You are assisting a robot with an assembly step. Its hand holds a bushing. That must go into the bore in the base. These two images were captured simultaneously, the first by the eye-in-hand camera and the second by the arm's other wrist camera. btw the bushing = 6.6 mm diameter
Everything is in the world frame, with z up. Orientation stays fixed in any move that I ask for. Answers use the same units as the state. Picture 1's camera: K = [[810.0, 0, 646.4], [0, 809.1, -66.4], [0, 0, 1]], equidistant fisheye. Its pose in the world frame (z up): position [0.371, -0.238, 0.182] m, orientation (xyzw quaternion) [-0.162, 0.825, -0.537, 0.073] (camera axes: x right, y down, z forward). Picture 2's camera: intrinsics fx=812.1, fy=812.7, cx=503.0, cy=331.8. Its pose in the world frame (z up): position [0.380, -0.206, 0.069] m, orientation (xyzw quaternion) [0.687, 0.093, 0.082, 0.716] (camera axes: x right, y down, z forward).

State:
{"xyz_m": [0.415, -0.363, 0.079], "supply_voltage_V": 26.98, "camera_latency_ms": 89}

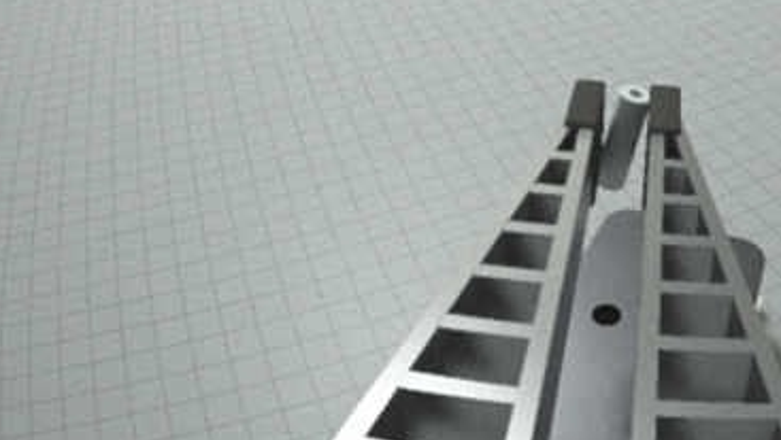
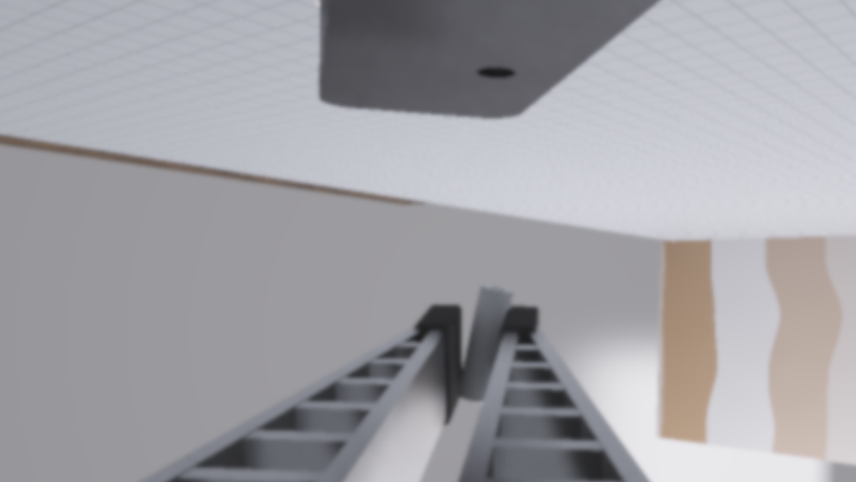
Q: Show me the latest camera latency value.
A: 89 ms
